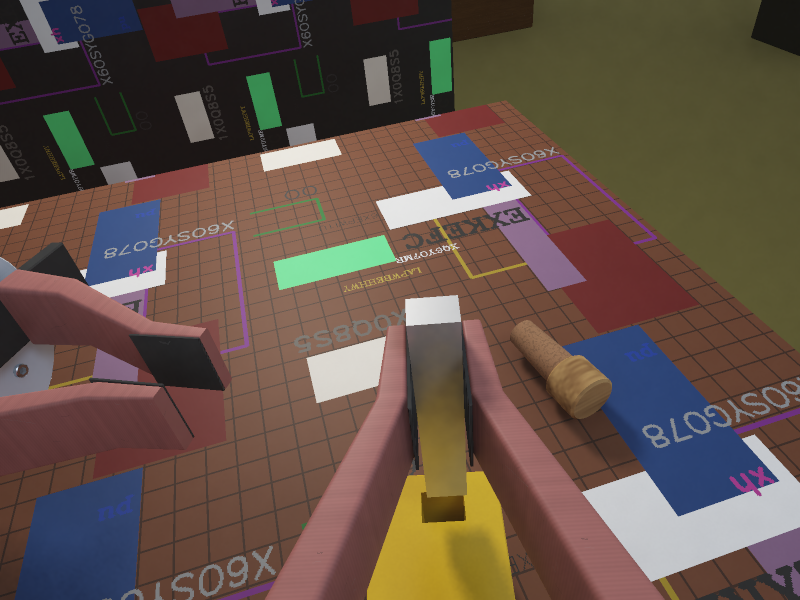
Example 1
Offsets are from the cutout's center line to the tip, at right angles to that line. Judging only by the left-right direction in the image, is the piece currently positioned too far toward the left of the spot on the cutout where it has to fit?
No

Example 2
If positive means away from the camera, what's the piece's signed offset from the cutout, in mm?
+1.5 mm

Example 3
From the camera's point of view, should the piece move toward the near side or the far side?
Toward the near side.
